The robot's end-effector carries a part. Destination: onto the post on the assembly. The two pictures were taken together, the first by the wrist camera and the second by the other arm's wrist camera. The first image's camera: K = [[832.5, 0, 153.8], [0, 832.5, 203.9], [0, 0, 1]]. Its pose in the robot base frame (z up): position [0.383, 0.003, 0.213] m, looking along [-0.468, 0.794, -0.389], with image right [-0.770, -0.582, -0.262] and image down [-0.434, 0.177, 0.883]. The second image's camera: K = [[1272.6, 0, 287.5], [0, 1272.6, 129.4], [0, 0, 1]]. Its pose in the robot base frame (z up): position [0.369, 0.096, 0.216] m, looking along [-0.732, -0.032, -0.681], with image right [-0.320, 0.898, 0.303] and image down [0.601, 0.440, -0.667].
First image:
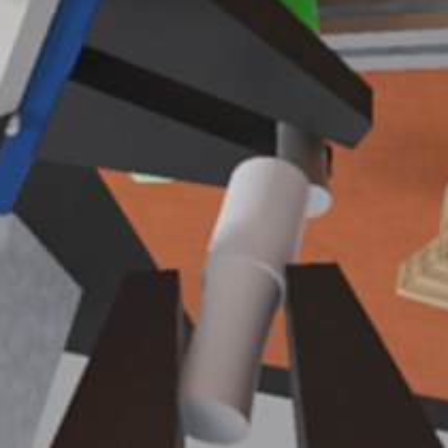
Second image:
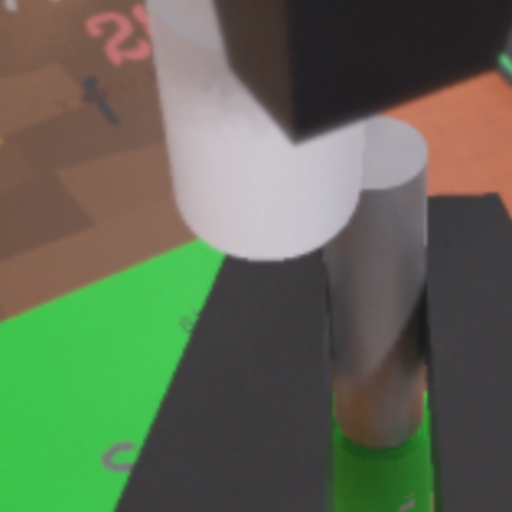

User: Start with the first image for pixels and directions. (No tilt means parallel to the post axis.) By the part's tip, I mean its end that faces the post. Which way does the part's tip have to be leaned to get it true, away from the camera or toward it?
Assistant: Toward
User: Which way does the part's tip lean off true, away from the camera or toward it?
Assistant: Away
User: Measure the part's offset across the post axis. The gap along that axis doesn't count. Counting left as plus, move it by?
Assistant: -5.3 mm
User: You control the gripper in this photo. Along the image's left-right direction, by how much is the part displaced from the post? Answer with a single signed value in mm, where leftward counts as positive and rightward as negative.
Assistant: +5.3 mm
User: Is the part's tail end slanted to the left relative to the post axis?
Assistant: yes
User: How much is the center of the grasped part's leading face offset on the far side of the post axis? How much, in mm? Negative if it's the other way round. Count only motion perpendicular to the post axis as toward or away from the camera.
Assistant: -11.6
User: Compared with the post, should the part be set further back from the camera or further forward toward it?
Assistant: Further back
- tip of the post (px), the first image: x=305, y=201
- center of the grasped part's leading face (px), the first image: x=271, y=186
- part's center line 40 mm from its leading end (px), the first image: x=210, y=409
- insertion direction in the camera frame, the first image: [0.07, -0.73, 0.67]
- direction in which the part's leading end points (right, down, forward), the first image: [0.28, -0.69, 0.67]
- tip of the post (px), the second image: x=372, y=151
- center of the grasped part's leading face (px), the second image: x=267, y=182
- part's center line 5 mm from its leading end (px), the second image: x=265, y=137
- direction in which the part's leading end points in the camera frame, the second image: [0.01, 0.60, 0.80]
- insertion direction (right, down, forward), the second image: [0.06, 0.75, 0.66]
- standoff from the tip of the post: 7.2 mm
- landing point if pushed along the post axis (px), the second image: x=274, y=256
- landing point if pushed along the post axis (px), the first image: x=270, y=154
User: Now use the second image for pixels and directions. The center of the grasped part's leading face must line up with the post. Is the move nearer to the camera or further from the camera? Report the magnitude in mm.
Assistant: further, 10.2 mm
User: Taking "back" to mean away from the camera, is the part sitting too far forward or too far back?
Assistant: too far forward
